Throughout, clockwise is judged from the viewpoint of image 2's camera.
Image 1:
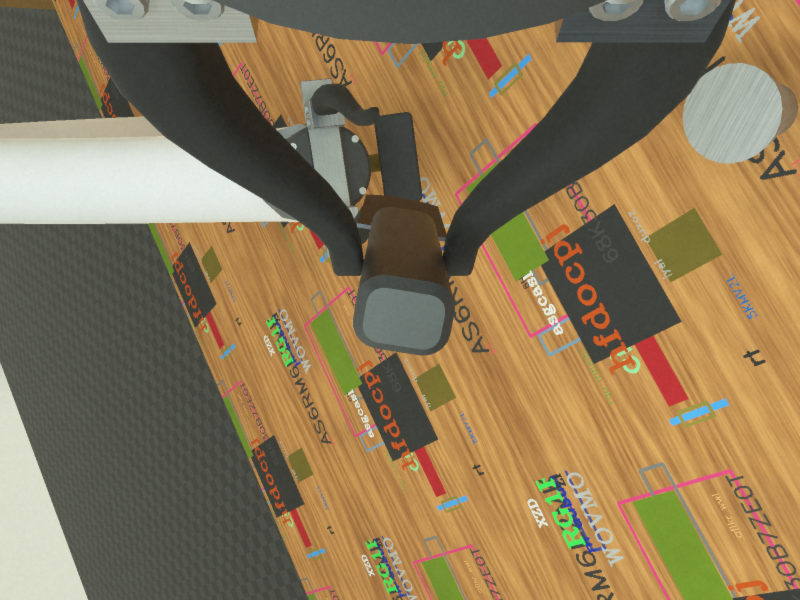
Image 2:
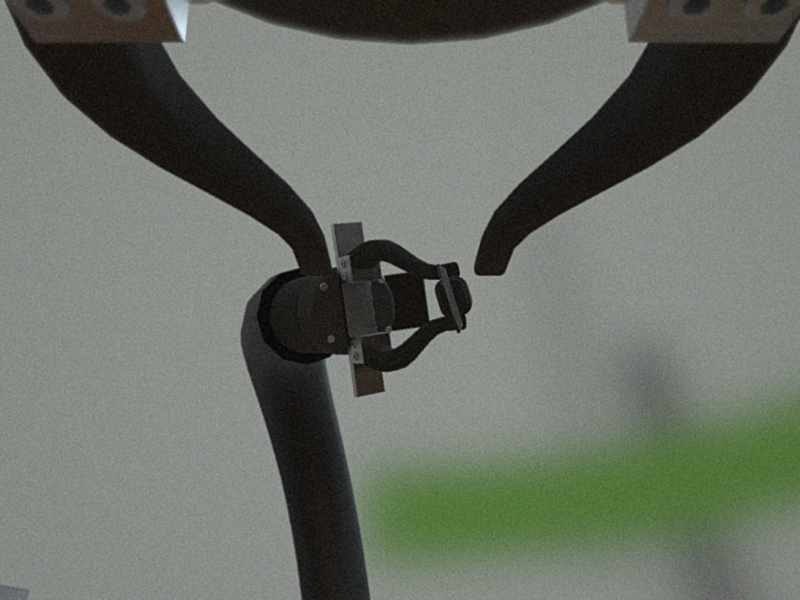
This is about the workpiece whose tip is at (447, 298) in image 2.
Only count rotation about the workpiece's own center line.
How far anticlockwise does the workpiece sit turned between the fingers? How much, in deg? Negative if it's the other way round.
10
